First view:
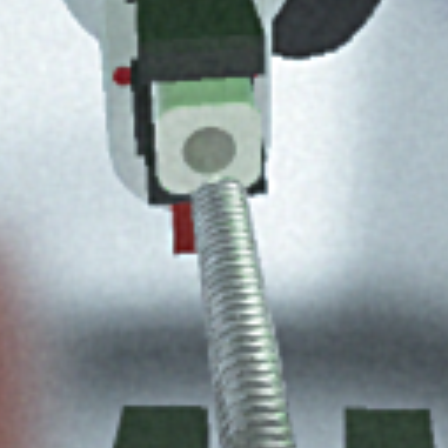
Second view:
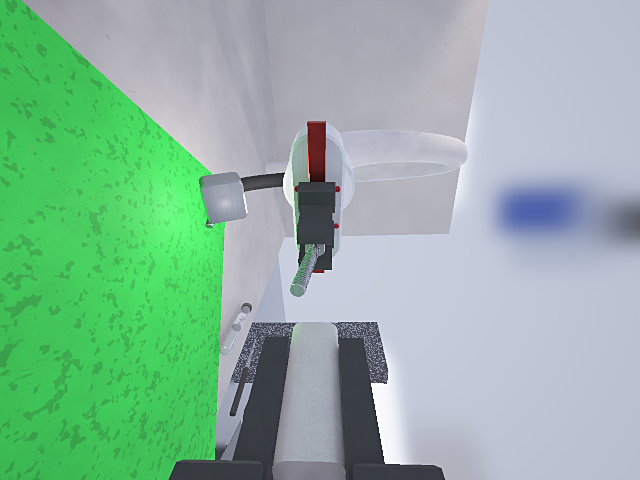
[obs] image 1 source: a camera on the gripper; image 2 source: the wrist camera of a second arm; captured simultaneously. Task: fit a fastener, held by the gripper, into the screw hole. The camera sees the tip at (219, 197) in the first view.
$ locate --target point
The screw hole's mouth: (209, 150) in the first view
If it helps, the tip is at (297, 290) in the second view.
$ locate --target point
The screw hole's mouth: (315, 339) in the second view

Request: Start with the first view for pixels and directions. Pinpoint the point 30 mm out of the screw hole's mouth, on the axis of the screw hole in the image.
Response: (226, 254)

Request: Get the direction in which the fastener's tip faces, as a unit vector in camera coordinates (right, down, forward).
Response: [-0.19, -0.52, 0.84]

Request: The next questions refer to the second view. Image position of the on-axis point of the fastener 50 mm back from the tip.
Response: (315, 246)

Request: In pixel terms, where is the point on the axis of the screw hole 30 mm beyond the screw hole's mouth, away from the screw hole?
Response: (317, 293)

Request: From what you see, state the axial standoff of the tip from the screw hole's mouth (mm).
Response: 30.5 mm

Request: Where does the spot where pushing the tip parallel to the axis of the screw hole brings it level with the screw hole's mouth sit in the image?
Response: (290, 337)

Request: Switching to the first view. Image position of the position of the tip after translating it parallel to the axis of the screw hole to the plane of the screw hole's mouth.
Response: (202, 98)

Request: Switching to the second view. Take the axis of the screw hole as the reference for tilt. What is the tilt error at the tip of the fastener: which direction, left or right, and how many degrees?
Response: Left, 8°
